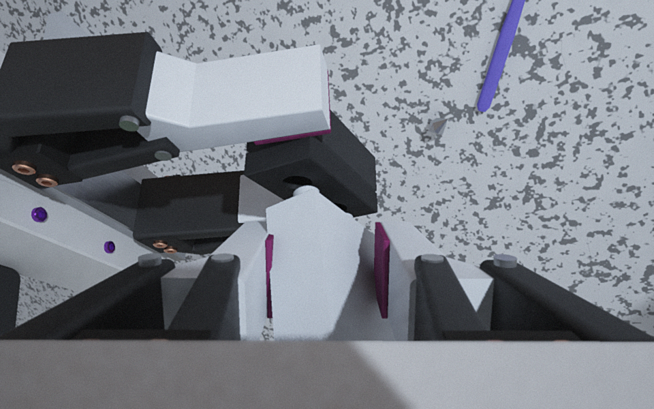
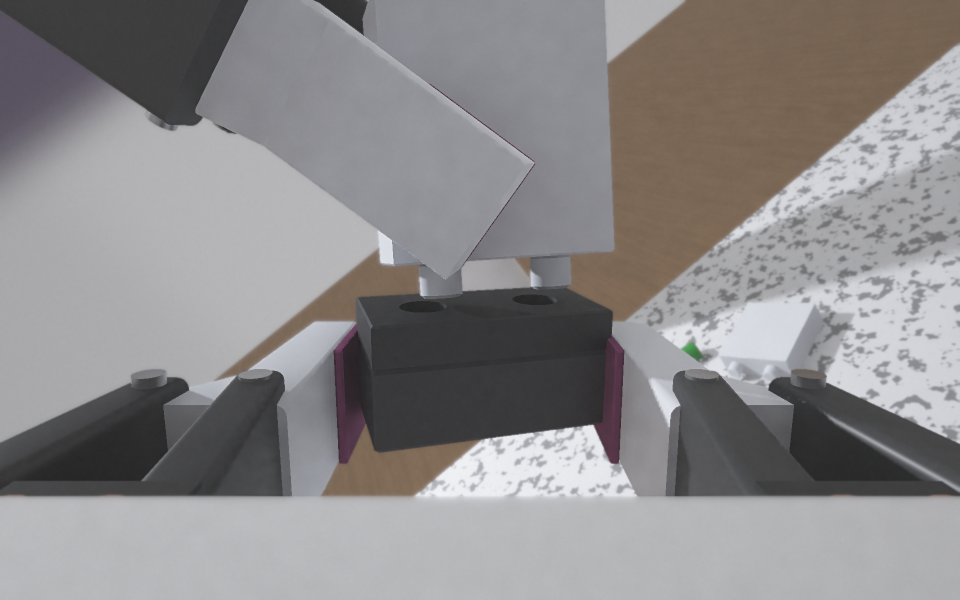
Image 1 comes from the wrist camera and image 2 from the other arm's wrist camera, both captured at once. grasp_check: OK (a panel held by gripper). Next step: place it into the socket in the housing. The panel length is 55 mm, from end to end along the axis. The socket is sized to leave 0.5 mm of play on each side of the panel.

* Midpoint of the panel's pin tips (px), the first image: [324, 205]
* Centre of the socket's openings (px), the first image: [317, 196]
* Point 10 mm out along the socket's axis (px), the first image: [316, 225]
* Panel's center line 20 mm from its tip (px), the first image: [332, 261]
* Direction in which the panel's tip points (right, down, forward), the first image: [-0.12, -0.86, 0.49]
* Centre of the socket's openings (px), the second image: [480, 303]
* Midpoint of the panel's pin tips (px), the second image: [498, 292]
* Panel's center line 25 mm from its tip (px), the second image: [490, 165]
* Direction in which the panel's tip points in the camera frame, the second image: [0.06, 0.99, 0.09]
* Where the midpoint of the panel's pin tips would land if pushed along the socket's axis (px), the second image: [497, 301]
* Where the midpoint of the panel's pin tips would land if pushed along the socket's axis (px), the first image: [324, 200]
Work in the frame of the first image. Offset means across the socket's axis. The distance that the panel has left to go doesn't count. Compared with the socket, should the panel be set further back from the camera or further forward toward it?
Further forward
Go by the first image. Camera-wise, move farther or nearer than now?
Nearer
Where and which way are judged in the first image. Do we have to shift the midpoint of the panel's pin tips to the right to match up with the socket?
No
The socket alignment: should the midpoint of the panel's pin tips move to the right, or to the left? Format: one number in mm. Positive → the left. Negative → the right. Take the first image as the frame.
2.6
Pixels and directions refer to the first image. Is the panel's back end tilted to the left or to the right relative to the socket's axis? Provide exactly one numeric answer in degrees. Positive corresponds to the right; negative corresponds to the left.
7
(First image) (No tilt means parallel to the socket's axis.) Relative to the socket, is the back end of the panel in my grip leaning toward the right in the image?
Yes
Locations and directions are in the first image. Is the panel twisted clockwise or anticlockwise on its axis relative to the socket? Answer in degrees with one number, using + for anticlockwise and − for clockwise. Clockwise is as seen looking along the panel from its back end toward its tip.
0
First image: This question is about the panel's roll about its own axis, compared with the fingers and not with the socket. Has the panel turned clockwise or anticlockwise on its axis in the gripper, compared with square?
Anticlockwise
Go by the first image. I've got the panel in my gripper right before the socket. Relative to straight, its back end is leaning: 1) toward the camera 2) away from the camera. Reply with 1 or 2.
1
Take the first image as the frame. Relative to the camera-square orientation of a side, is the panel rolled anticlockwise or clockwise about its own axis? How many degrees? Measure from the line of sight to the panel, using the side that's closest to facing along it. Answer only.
Anticlockwise, 27 degrees
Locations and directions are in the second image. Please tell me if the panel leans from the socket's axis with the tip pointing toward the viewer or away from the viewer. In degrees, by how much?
Toward, 8 degrees
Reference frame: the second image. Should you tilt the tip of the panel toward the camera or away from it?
away
